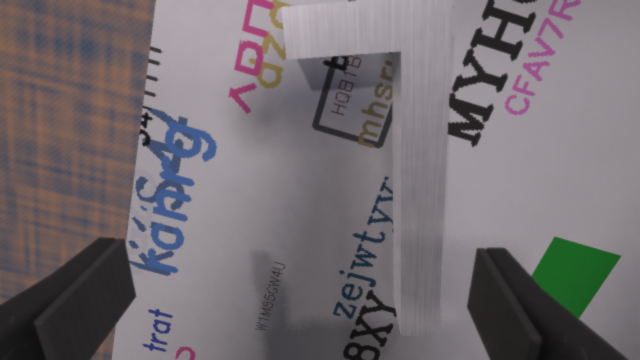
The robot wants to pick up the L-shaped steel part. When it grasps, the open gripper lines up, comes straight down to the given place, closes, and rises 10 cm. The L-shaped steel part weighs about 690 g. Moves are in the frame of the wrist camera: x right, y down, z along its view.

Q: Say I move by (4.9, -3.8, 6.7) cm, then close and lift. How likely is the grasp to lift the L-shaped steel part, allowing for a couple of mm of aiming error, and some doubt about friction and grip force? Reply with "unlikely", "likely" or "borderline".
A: likely

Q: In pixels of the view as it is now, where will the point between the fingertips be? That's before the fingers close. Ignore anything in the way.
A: (418, 150)

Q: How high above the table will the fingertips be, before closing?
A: 0.7 cm
